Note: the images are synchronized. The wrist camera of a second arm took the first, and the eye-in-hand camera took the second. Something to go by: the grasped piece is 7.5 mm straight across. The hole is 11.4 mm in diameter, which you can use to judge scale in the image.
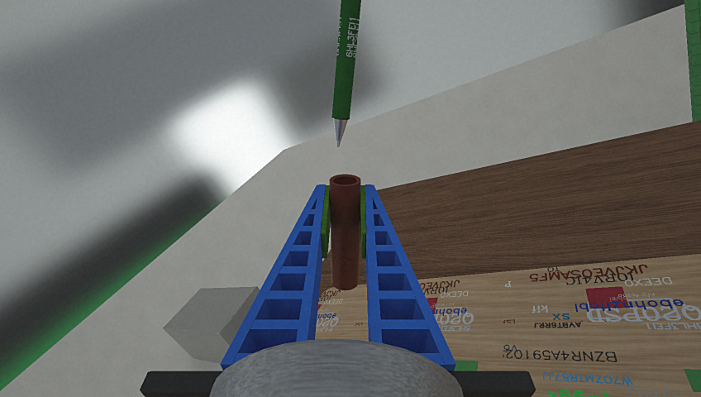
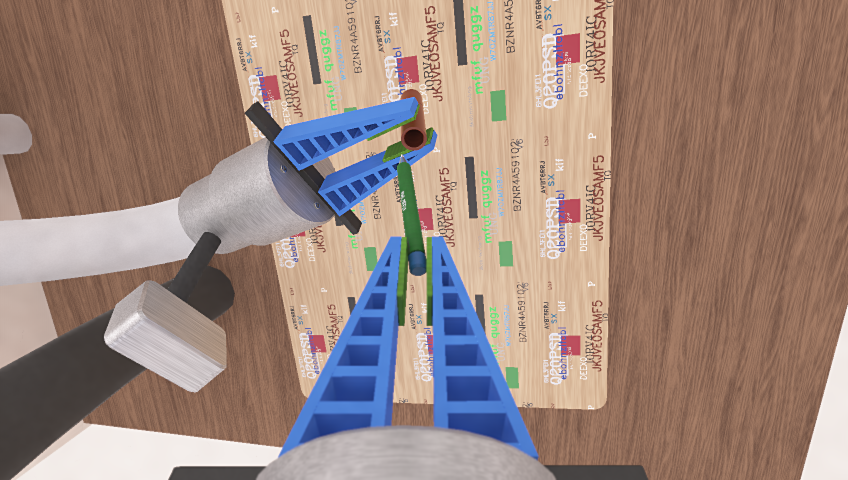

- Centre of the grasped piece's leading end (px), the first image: (338, 146)

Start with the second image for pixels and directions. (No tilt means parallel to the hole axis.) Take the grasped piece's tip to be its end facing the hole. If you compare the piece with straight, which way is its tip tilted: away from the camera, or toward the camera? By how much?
Toward the camera, 4 degrees

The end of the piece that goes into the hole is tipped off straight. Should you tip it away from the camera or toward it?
away
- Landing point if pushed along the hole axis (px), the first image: (338, 185)
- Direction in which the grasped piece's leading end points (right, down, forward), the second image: [-0.13, -0.69, 0.72]
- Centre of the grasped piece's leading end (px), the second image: (401, 155)
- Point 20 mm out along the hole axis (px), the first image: (345, 139)
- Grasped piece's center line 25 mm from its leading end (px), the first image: (343, 87)
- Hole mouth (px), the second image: (413, 139)
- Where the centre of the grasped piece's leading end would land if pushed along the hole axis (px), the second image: (401, 140)
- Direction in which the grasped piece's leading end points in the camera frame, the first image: [-0.11, 0.91, 0.40]
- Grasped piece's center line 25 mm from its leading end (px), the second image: (405, 181)
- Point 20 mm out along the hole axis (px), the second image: (415, 155)
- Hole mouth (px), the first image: (345, 179)

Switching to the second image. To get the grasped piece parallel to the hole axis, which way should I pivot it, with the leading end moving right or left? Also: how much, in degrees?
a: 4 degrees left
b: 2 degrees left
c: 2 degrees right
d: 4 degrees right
d

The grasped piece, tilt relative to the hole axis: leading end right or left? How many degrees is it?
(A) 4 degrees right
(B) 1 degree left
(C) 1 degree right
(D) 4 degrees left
D

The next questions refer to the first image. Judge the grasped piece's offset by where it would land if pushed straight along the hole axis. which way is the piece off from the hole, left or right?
left

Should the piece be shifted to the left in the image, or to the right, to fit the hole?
It should be shifted to the right.
